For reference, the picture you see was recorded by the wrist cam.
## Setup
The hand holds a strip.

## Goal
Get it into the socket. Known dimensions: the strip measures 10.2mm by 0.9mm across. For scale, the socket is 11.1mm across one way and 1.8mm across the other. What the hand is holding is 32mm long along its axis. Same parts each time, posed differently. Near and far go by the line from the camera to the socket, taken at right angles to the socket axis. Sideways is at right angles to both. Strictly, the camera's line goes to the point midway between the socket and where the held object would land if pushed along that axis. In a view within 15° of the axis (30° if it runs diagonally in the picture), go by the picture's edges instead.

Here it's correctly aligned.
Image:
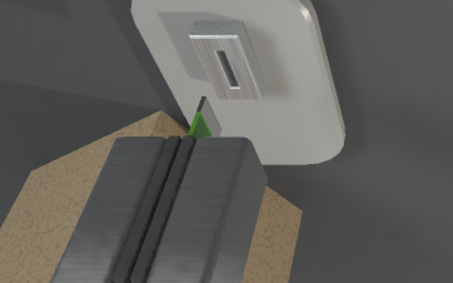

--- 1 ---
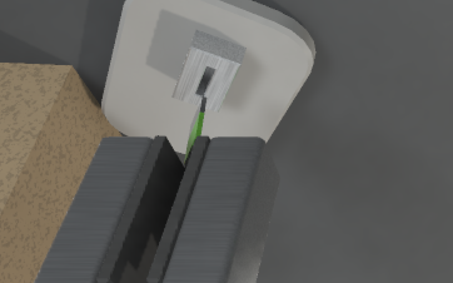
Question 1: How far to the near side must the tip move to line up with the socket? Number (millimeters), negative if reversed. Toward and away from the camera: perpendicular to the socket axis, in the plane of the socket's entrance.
-1.4
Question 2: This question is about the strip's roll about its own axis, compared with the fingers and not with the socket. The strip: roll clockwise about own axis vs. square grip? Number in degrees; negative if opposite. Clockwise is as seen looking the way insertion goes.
32

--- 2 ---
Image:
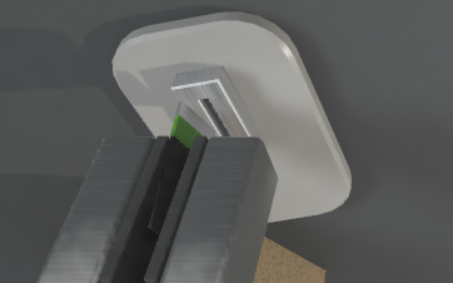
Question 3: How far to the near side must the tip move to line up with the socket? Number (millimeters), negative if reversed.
-1.6
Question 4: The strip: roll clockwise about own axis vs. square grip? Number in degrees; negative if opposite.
-22

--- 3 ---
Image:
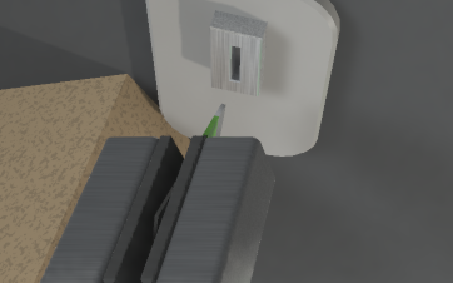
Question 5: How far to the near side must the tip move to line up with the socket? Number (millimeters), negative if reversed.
5.9
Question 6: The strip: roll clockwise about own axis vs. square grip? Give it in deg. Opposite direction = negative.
22

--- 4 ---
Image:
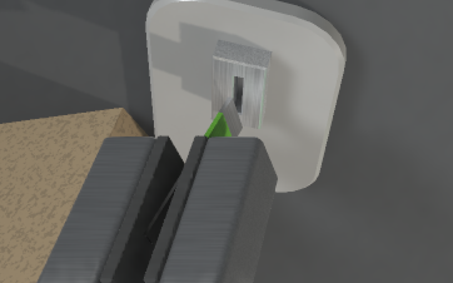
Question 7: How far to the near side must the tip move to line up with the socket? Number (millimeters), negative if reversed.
2.5
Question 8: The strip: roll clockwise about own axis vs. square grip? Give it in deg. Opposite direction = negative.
6

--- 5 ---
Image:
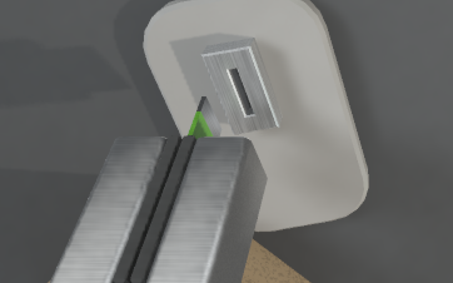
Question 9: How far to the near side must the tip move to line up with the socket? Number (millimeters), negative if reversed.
4.2
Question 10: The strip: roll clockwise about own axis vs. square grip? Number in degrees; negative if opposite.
0

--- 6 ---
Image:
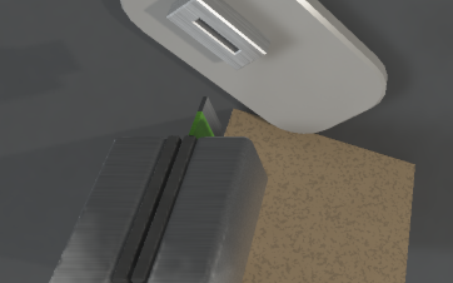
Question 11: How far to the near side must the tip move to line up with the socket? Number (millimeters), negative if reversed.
0.1
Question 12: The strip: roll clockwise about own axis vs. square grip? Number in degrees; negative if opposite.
0

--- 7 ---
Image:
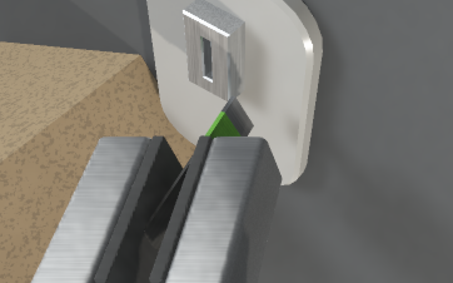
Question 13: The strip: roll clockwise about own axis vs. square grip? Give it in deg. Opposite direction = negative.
-4
